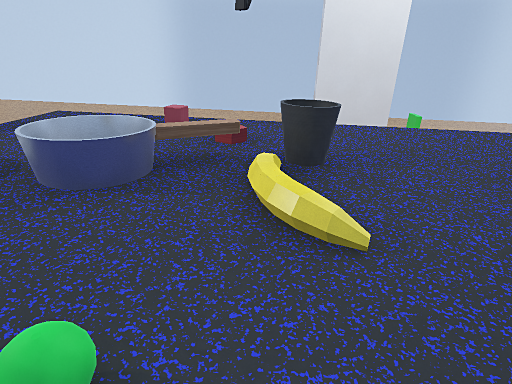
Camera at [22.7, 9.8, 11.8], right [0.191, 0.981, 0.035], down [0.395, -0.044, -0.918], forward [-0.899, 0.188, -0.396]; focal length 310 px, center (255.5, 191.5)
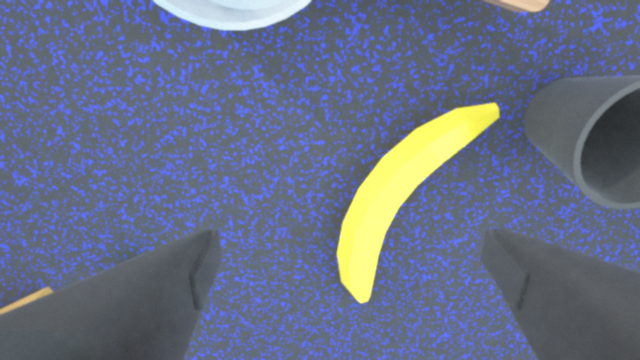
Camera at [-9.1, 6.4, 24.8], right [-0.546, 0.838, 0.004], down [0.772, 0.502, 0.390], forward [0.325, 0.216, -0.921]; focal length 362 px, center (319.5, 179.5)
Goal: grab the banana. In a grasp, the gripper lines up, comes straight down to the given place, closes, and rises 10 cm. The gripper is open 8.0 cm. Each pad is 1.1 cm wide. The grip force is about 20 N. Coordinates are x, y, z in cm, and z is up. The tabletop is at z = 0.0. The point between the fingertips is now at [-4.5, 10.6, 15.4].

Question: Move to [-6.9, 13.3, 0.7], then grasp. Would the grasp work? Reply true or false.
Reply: false

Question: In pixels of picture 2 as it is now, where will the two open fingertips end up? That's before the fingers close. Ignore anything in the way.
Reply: [326, 117] and [445, 116]

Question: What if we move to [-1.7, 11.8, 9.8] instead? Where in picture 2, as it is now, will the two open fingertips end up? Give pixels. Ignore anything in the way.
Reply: [244, 232] and [411, 232]

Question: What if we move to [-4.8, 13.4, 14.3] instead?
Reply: [305, 258] and [535, 257]

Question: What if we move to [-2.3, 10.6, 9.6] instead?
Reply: [230, 208] and [399, 208]

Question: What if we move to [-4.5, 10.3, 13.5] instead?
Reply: [225, 211] and [453, 210]

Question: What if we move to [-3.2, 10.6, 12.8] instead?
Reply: [223, 229] and [431, 229]

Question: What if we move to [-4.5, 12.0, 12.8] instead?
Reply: [272, 223] and [481, 222]

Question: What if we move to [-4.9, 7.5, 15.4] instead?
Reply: [127, 183] and [410, 182]
